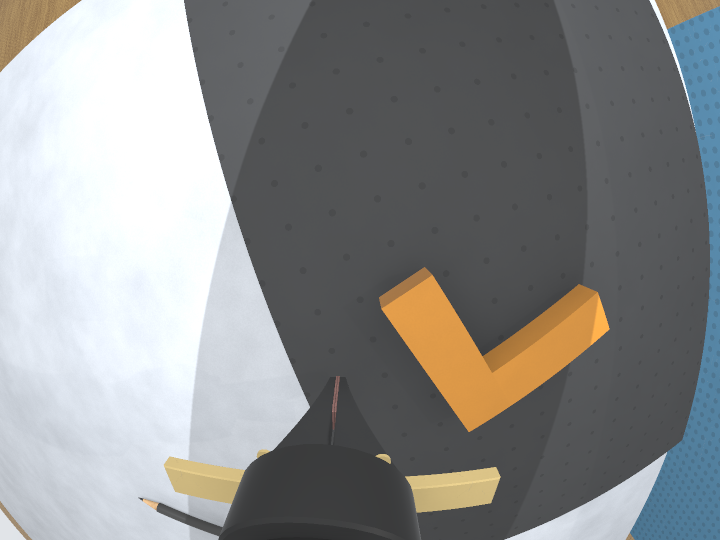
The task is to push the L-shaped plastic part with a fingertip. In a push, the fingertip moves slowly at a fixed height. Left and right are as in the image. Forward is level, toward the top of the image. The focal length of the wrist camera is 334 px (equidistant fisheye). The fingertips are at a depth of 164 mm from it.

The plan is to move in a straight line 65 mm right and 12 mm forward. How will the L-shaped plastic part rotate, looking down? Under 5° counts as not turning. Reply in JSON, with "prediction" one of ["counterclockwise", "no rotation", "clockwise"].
{"prediction": "no rotation"}
